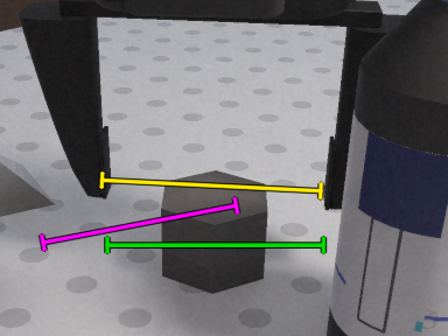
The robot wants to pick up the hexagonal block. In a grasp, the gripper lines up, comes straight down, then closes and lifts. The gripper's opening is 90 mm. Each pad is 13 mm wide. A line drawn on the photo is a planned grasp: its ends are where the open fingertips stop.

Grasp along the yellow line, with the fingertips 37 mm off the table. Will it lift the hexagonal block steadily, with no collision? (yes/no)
no
